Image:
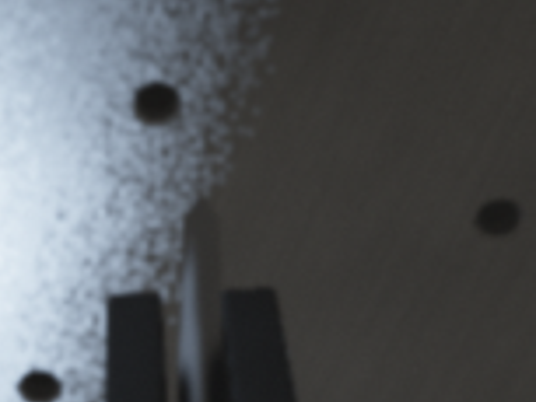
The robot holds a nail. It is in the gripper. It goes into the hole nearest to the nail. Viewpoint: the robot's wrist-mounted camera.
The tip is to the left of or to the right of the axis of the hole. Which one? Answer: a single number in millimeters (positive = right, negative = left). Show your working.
Tip at [201, 196], hole at [156, 104]
Gap along the axis ≈ 23.0 mm
Pushed straight in, it lands at [195, 107]
Its miss has a component of 38.5 px right
Scale that way ≈ 7.92 px/mm
Offset = 38.5 / 7.92 = 4.9 mm
Answer: 4.9
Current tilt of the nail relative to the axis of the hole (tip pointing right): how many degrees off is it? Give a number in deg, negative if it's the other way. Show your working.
Tip at [201, 196]
30 mm back along its center line: [201, 366]
If it were straight, that would be at [213, 366]
The difference has a component of 12.4 px left
At about 11.53 px/mm, that's 12.4 / 11.53 = 1.1 mm
Its tail end leans asin(1.1 / 30) = 2° that way, so its tip points right
Answer: 2
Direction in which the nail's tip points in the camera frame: [0.10, -0.37, 0.92]
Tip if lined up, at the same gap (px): [157, 193]
